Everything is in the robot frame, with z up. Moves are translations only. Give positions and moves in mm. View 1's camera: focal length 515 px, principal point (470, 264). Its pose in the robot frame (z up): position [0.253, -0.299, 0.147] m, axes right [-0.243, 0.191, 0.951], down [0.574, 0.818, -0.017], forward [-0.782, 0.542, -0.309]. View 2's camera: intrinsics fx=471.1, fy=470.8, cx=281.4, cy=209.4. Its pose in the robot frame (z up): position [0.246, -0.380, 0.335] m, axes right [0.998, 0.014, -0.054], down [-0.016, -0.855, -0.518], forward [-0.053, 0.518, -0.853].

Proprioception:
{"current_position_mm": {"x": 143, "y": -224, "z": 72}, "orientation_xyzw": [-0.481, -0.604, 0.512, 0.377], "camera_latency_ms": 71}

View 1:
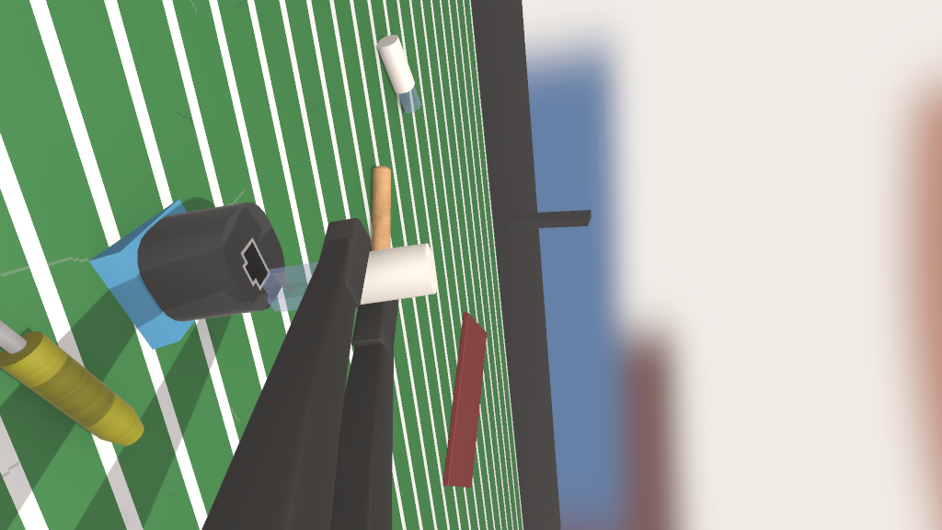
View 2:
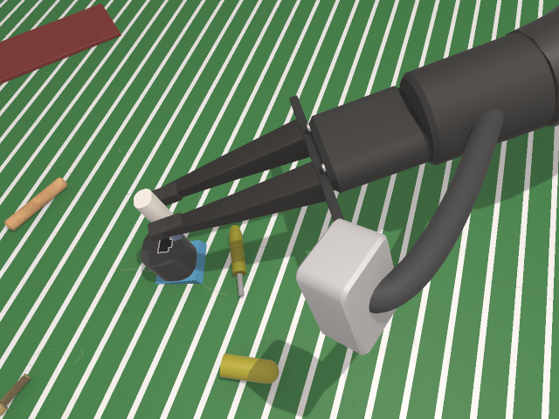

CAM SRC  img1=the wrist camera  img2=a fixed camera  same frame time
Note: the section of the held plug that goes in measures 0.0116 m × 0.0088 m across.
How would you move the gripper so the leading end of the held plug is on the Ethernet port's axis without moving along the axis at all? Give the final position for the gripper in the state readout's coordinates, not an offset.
{"x": 126, "y": -224, "z": 68}
